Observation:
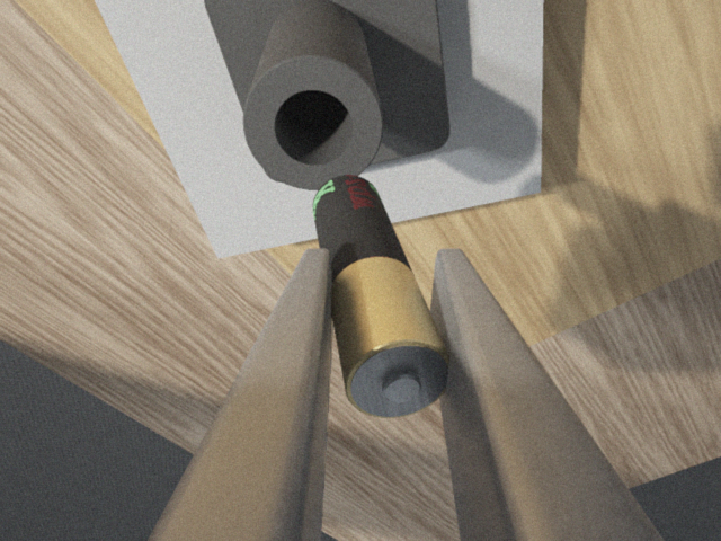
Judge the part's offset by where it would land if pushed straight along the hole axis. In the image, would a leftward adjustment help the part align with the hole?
Yes
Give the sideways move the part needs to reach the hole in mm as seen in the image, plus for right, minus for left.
-6.6 mm
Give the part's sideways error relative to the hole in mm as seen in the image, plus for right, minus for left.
+6.6 mm
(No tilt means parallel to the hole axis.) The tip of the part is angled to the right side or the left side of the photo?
It is angled to the left side.
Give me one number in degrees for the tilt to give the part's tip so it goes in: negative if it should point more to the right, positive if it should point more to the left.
-6°
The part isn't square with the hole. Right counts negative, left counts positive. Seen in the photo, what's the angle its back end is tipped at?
-6°
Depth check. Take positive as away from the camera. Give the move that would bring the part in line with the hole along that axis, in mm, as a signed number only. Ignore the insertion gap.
-11.9
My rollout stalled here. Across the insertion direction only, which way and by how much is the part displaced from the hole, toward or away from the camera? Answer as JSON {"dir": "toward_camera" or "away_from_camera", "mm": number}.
{"dir": "away_from_camera", "mm": 11.9}
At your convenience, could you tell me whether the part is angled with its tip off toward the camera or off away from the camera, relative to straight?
Away
